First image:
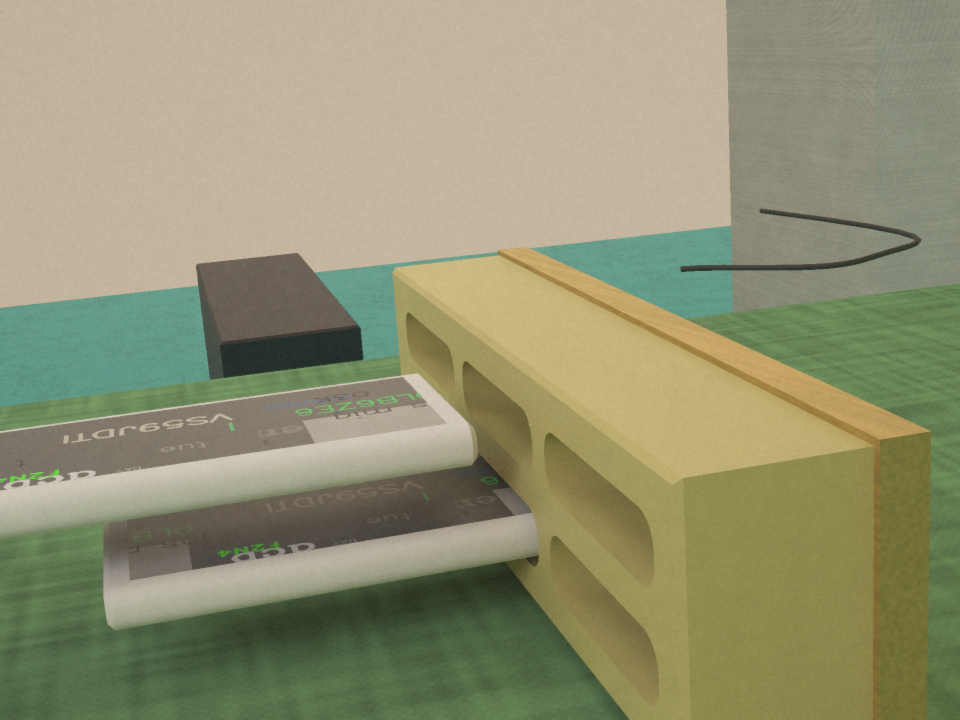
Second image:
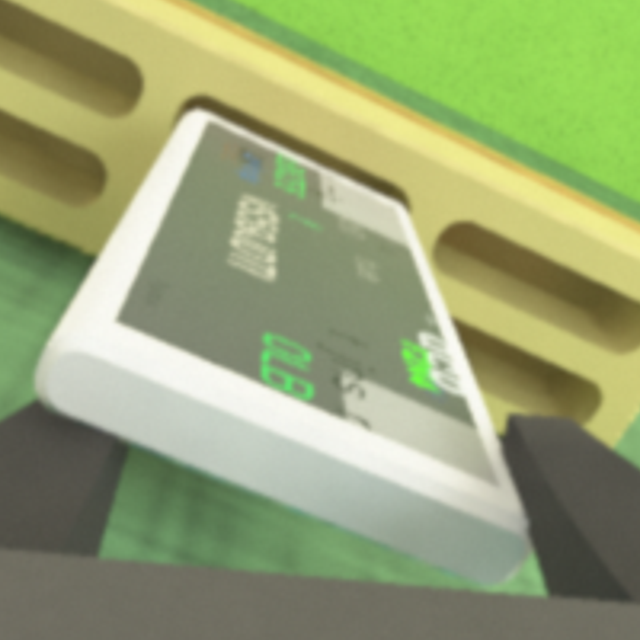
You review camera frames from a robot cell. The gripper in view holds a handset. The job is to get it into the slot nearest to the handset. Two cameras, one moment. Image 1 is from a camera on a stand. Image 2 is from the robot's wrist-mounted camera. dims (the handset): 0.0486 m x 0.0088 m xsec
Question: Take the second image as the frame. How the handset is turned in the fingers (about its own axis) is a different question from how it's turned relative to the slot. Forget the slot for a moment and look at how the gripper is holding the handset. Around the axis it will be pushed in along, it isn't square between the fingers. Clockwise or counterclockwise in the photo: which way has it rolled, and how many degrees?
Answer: clockwise, 20 degrees

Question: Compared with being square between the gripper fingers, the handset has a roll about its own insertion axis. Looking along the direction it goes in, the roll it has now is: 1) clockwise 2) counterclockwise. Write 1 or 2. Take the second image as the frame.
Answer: 1

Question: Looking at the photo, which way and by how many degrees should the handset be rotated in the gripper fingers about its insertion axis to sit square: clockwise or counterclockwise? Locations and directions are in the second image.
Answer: counterclockwise, 20°

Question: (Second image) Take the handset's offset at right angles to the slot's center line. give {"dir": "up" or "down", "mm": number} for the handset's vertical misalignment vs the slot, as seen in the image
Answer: {"dir": "up", "mm": 0.8}

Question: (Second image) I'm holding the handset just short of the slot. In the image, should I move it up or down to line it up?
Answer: down

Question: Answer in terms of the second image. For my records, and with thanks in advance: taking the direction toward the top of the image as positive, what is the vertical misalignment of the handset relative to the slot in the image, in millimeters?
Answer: +0.8 mm
